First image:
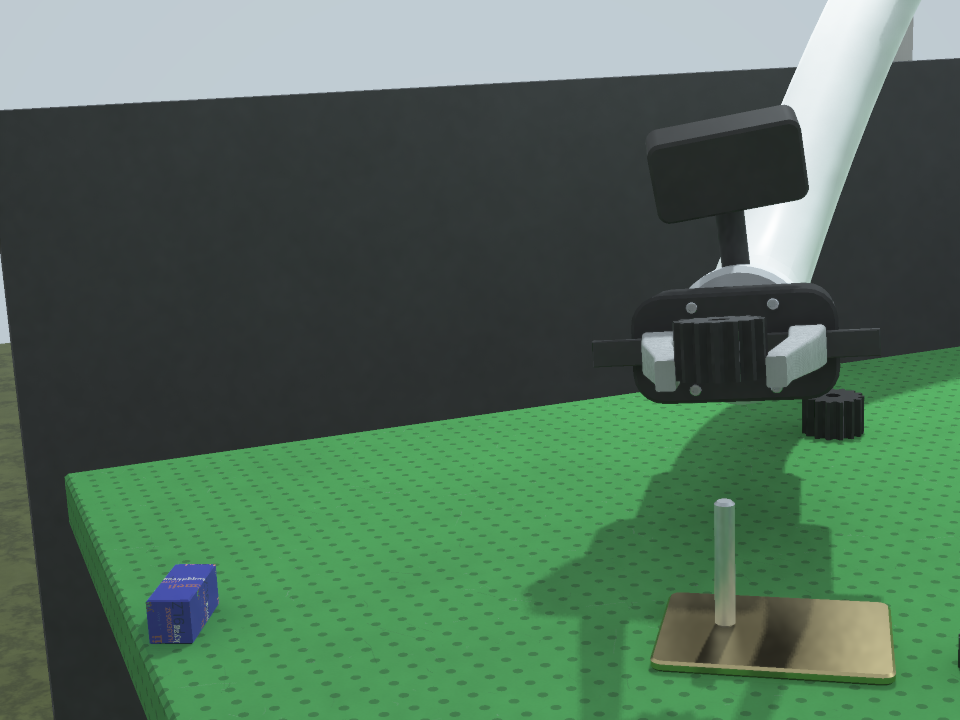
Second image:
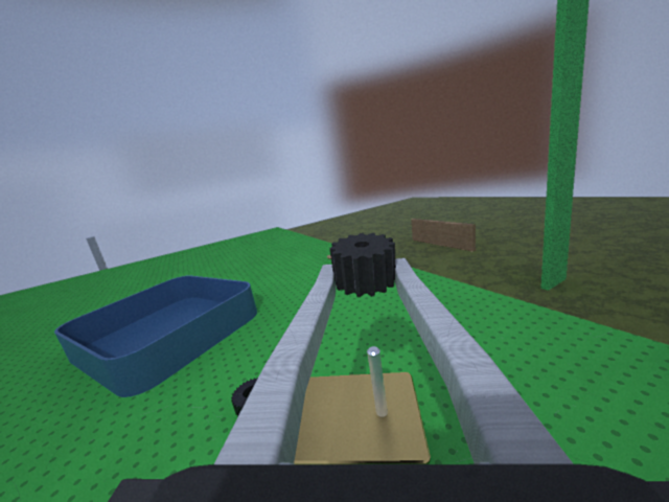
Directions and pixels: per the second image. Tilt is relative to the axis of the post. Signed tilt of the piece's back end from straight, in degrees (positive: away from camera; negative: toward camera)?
-7°

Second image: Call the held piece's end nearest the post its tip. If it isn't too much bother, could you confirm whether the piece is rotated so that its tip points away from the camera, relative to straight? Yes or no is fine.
Yes

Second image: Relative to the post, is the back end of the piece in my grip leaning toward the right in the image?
Yes

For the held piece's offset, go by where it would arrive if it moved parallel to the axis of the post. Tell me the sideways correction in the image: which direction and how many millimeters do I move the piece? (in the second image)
Left, 0.7 mm

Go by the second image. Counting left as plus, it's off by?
-0.7 mm

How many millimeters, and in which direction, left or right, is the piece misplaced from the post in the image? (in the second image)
0.7 mm, right
